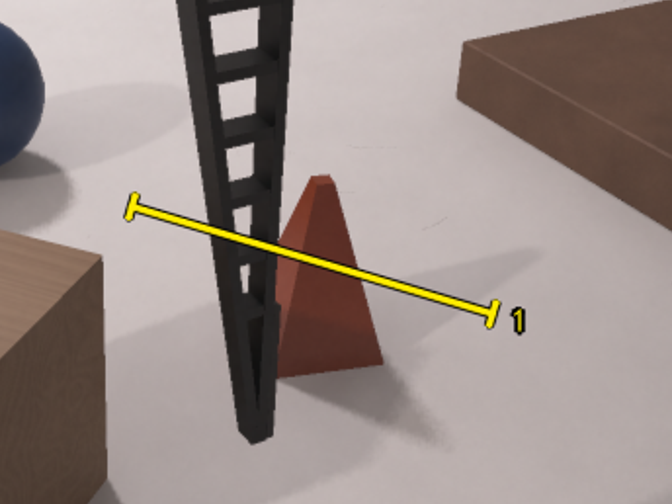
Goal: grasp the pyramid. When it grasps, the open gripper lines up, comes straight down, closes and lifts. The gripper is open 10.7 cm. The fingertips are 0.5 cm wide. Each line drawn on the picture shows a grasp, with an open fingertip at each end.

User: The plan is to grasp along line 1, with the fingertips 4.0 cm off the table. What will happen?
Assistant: The fingers miss it, and close on air.
